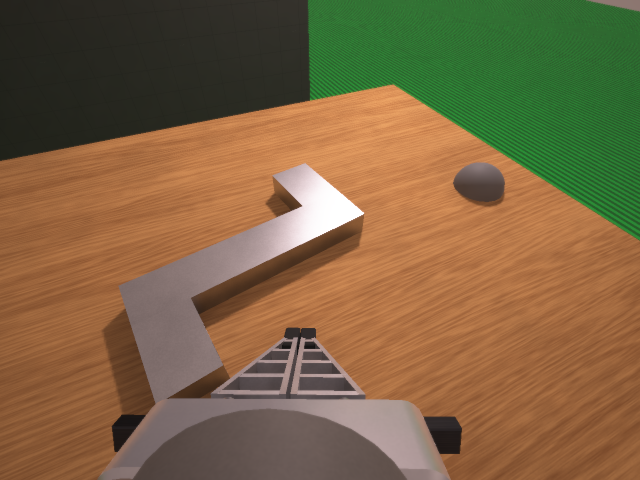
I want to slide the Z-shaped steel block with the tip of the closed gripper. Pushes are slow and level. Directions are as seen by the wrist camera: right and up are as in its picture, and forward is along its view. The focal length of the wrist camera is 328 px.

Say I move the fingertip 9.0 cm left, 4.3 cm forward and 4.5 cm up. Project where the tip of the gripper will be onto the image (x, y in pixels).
(163, 245)

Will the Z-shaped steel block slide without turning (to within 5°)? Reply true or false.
false
